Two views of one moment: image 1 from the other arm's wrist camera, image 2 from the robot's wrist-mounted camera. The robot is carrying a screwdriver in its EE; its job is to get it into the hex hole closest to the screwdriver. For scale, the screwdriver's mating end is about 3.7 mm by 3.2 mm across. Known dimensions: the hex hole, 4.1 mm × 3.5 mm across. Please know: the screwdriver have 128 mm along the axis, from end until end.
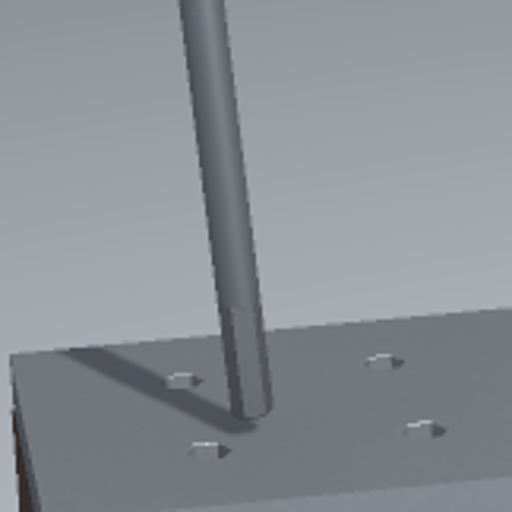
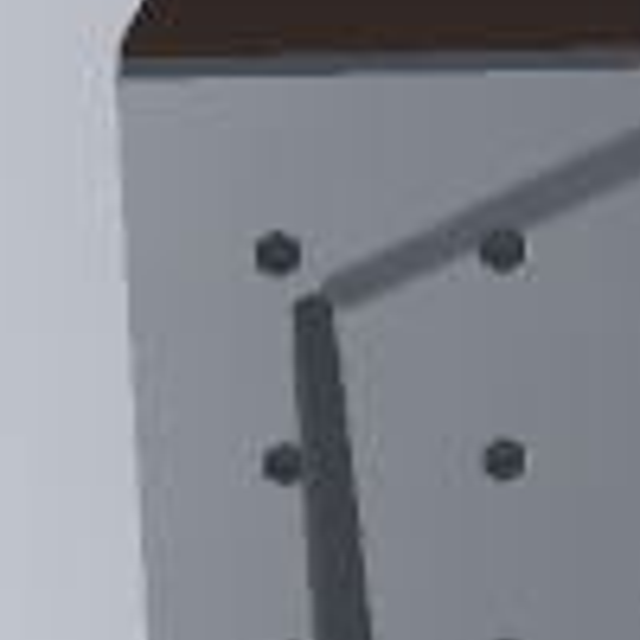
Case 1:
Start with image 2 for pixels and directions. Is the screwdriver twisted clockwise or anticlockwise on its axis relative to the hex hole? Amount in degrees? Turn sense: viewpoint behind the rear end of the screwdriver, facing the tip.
Can't tell exactly from this view: probably between 7 degrees clockwise and 26 degrees anticlockwise. I'd look again from closer, or from another side.
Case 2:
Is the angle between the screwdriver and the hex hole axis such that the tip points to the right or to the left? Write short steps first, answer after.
Tip at [312, 312]
50 mm back along its center line: [334, 547]
If it were straight, that would be at [301, 595]
The difference has a component of 30.3 px to the right
At about 15.36 px/mm, that's 30.3 / 15.36 = 2.0 mm
Its rear end leans asin(2.0 / 50) = 2° that way, so its tip points to the left
So: Left
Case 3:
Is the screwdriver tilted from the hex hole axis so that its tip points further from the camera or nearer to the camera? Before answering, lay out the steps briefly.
If it were straight, the screwdriver would be seen about 22° from end-on
It's seen about 18° from end-on
Its rear end leans 22 - 18 = 4° nearer to the camera, so its tip points further from the camera
So: Further
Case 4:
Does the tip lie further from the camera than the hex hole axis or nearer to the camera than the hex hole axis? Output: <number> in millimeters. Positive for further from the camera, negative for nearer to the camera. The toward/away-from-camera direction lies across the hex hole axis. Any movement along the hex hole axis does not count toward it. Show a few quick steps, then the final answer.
Image 2: tip at [312, 312], hex hole at [278, 254]
Image 1: tip at [253, 413], hex hole at [208, 451]
Let g be the gap along the axis, d the offset away from image 2's camera, and s the offset to the right in image 2
s ≈ 2.9 mm
In image 2 it looks 4.4 mm out along the axis: 0.35 g + 0.94 d - 0.02 s = 4.4
In image 1 it looks 2.9 mm out along the axis: 0.93 g + 0.01 d + 0.36 s = 2.9
Solving: g = 2.0 mm, d = 4.0 mm
So: 4.0
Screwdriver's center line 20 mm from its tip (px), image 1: [224, 185]
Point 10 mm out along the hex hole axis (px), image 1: [202, 338]
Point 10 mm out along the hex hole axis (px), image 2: [275, 300]
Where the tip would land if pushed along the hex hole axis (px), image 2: [312, 303]
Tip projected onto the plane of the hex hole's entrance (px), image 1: [254, 435]
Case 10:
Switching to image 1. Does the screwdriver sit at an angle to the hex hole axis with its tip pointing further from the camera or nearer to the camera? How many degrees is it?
2 degrees nearer
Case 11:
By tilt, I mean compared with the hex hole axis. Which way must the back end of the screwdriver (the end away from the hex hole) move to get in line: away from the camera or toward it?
Toward it
